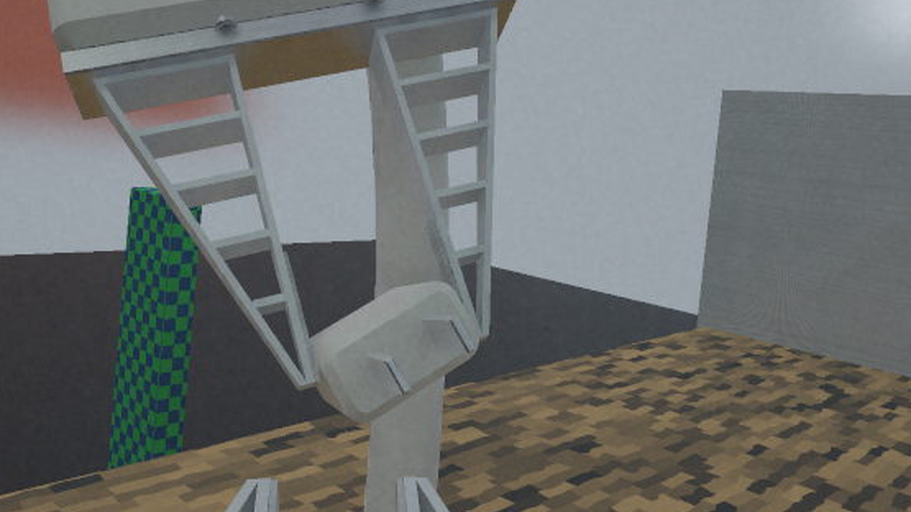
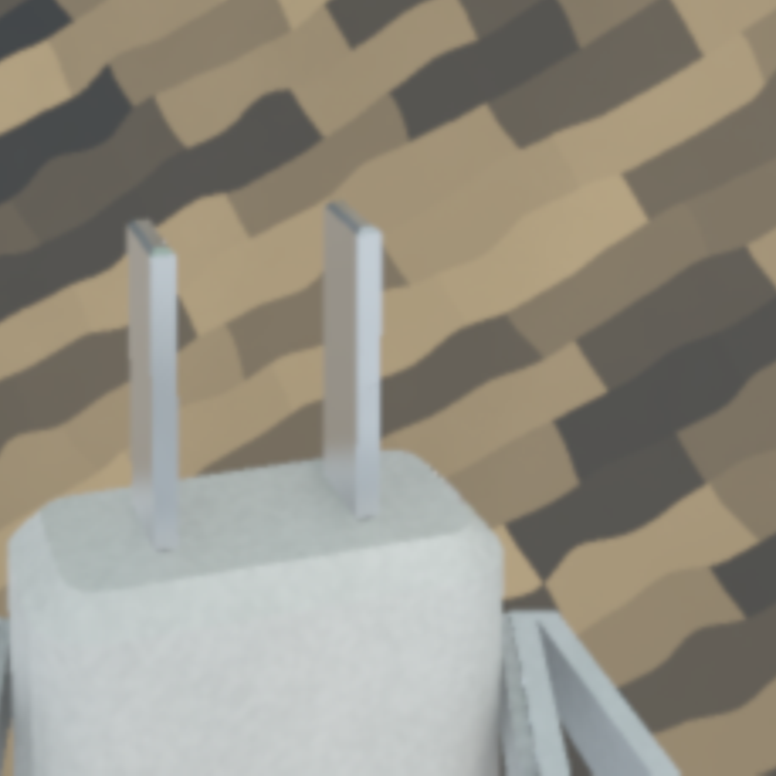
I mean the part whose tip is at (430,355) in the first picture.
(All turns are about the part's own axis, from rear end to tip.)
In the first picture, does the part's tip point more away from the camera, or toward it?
Toward

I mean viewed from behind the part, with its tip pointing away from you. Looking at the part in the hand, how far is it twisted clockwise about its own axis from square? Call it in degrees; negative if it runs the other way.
+16

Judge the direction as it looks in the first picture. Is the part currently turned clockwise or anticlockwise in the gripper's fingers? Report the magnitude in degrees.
Anticlockwise, 16 degrees
